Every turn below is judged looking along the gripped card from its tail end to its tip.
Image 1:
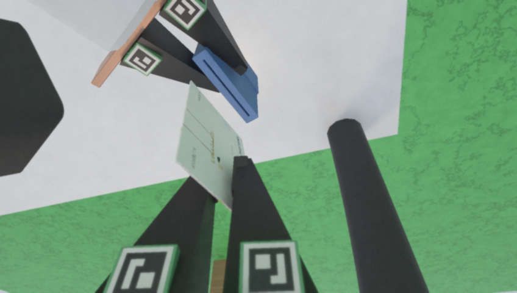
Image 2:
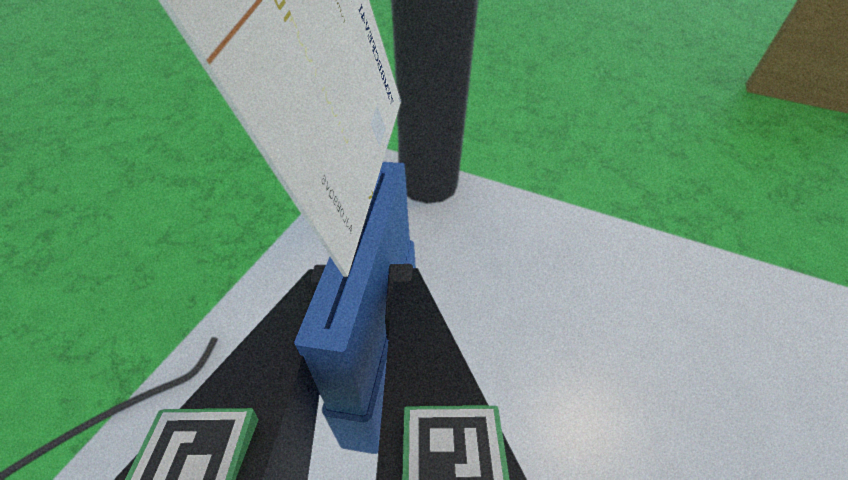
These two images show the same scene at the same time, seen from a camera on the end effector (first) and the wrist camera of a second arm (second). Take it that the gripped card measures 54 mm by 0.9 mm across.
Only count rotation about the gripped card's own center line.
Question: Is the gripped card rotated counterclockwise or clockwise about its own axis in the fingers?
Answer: Counterclockwise
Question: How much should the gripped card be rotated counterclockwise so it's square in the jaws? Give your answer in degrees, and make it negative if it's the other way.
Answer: -31
